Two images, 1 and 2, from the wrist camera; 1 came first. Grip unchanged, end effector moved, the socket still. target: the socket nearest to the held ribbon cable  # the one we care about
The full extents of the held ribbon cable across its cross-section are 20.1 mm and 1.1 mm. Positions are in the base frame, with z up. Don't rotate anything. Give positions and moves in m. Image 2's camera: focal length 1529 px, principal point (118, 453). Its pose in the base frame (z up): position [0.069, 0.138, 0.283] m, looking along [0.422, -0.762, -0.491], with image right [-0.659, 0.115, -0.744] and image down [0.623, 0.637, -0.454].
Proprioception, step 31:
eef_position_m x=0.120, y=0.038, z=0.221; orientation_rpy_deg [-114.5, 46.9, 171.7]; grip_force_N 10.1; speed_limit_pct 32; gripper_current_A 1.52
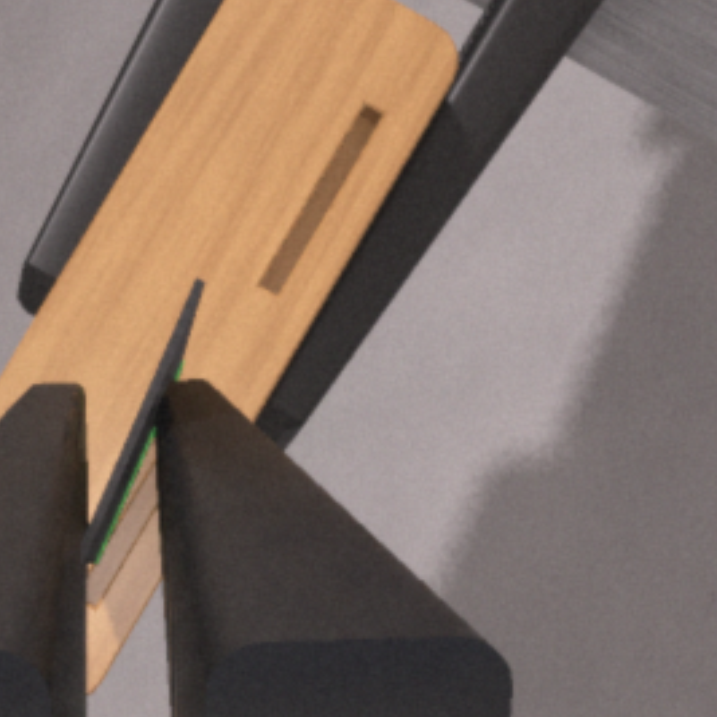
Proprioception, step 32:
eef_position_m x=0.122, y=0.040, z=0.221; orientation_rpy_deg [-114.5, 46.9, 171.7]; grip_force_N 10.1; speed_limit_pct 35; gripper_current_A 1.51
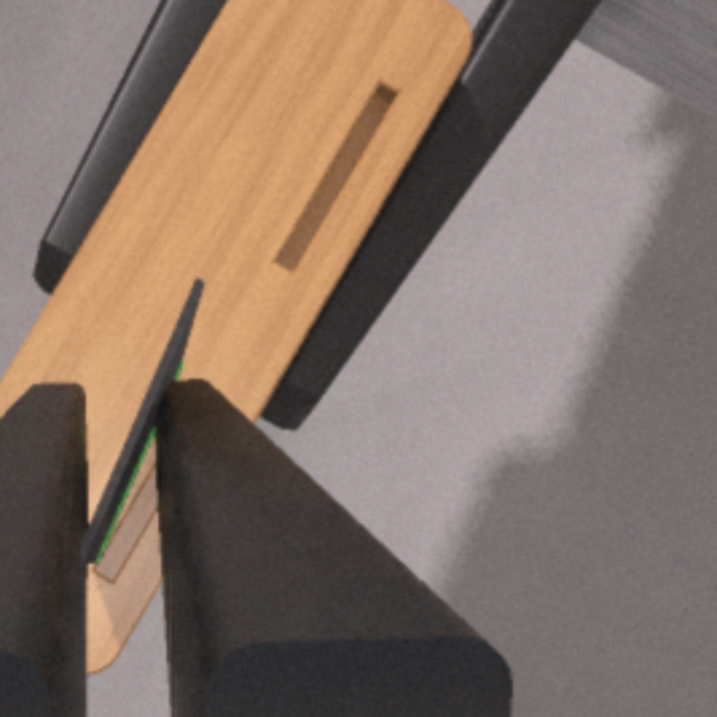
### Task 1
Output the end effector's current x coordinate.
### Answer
0.122 m
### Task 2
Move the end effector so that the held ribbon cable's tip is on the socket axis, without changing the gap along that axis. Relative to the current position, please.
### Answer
x=-0.001, y=0.001, z=-0.002
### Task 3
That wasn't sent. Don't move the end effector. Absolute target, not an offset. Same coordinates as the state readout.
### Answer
x=0.122, y=0.040, z=0.221
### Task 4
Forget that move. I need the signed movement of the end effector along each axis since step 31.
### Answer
x=0.002, y=0.002, z=0.000
